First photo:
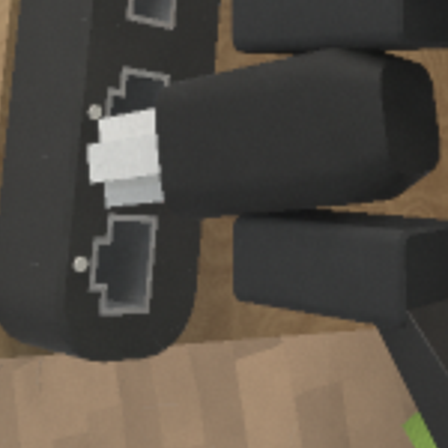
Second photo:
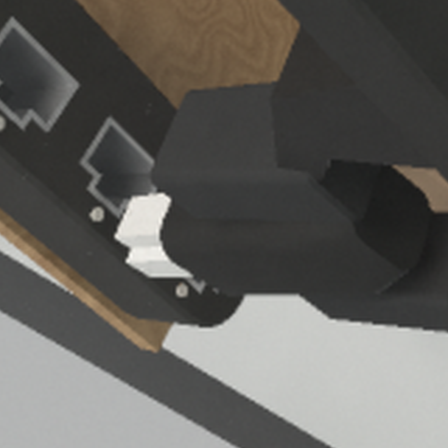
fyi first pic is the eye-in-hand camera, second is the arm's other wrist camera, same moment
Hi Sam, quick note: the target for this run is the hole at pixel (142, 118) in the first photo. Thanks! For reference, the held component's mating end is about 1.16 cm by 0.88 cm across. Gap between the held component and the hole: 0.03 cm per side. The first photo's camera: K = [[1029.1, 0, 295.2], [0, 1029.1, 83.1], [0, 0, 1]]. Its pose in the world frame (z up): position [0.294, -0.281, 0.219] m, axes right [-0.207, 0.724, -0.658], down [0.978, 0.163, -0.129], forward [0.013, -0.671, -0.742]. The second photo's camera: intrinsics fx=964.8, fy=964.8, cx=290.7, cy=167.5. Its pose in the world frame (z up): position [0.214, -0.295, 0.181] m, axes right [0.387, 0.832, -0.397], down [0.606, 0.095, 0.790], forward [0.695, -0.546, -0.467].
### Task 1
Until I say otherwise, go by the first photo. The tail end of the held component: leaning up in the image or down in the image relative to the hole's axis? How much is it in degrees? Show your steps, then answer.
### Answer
Tip at (120, 162)
30 mm back along its center line: (287, 136)
If it were straight, that would be at (285, 171)
The difference has a component of 35.3 px up in the image
At about 8.66 px/mm, that's 35.3 / 8.66 = 4.1 mm
Its tail end leans asin(4.1 / 30) = 8° that way, so its tip points down in the image
Answer: Up, 8°

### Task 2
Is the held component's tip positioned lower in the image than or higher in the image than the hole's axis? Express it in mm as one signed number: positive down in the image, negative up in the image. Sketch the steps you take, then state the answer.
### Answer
Tip at (120, 162), hole at (142, 118)
Gap along the axis ≈ 5.6 mm
Pushed straight in, it lands at (94, 160)
Its miss has a component of 43.4 px down in the image
Scale that way ≈ 7.08 px/mm
Offset = 43.4 / 7.08 = 6.1 mm
Answer: 6.1

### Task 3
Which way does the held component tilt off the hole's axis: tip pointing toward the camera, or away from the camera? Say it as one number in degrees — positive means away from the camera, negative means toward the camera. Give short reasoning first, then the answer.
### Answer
Tip at (120, 162)
30 mm back along its center line: (287, 136)
If it were straight, that would be at (285, 171)
The difference has a component of 2.1 px away from the camera
At about 5.77 px/mm, that's 2.1 / 5.77 = 0.4 mm
Its tail end leans asin(0.4 / 30) = 1° that way, so its tip points toward the camera
Answer: -1

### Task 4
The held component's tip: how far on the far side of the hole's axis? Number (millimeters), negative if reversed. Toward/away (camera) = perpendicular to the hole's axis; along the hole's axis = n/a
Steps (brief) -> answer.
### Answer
The first photo: tip at (120, 162), hole at (142, 118)
The second photo: tip at (152, 236), hole at (124, 168)
Let g be the gap along the axis, d the offset away from the first photo's camera, and s the offset downward in the first photo
s ≈ 6.1 mm
In the first photo it looks -2.8 mm out along the axis: 0.64 g + 0.77 d - 0.02 s = -2.8
In the second photo it looks 10.2 mm across the axis (down is positive): -0.82 d + 0.58 s = 10.2
Solving: g = 5.6 mm, d = -8.1 mm
Answer: -8.1

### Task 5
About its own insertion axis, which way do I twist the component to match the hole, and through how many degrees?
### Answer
Clockwise, through 7 degrees.

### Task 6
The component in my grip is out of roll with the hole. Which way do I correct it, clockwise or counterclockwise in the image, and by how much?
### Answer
Clockwise, by 7°.
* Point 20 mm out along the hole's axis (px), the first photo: (240, 120)
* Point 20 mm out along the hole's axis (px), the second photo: (217, 165)
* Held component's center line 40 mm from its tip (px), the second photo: (345, 219)
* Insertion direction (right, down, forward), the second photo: [-0.75, 0.02, 0.66]
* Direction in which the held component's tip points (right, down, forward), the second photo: [-0.67, 0.10, 0.73]
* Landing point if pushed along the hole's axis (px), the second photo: (128, 235)

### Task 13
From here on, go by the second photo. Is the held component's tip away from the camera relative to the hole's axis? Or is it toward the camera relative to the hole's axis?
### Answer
Away

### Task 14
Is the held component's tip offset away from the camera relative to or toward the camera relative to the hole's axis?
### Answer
Away
